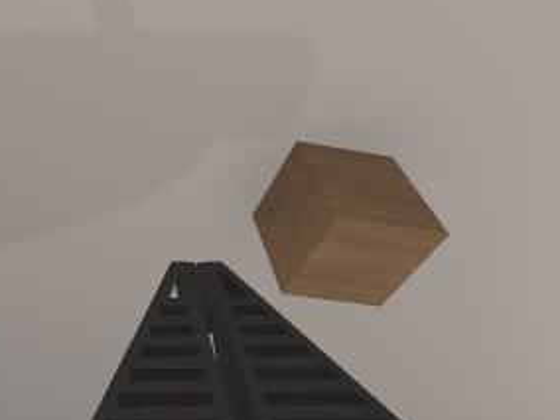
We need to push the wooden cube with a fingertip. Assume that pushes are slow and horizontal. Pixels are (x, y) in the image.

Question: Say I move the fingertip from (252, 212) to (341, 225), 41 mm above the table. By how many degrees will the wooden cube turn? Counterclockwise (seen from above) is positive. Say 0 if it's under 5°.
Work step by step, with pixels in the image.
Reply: In the image, it goes mostly right.
The center of mass is at (338, 223). Projected to the push's height, it's at (349, 244).
The push's line passes above the center of mass.
Pushing right, above the center of mass, turns it clockwise.
Answer: -21
